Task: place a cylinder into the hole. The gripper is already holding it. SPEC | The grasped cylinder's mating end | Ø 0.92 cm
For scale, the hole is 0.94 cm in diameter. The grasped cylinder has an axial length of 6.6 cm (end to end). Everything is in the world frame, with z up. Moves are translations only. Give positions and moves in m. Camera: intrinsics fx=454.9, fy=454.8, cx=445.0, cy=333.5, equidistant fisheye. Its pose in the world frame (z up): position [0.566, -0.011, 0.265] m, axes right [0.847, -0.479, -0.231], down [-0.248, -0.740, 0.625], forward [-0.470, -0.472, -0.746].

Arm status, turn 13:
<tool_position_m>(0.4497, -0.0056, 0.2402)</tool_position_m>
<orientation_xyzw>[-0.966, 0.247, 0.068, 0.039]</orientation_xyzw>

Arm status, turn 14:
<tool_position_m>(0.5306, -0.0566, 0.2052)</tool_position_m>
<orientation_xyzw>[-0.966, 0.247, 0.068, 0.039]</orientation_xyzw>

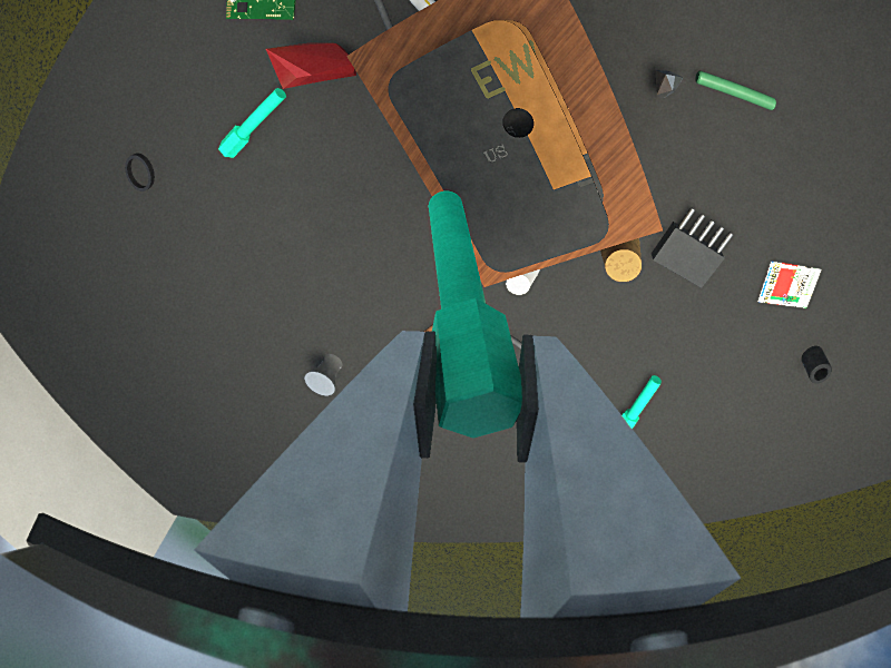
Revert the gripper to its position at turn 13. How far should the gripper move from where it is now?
(-0.0809, 0.0510, 0.0350)
